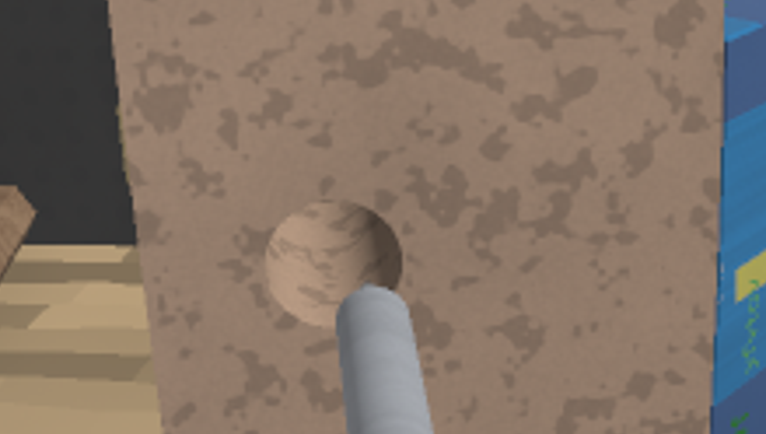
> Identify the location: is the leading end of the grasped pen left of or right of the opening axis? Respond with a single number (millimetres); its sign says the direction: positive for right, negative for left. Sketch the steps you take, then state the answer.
Leading end at (367,284), opening at (333,264)
Gap along the axis ≈ 7.1 mm
Pushed straight in, it lands at (362,259)
Its miss has a component of 29.6 px right
Scale that way ≈ 9.04 px/mm
Offset = 29.6 / 9.04 = 3.3 mm
Answer: 3.3
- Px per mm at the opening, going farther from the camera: 8.3
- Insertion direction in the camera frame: [-0.02, -0.57, 0.82]
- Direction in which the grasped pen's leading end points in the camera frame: [-0.02, -0.57, 0.82]
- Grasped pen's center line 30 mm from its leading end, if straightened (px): (387,415)
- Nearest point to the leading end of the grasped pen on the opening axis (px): (336,290)
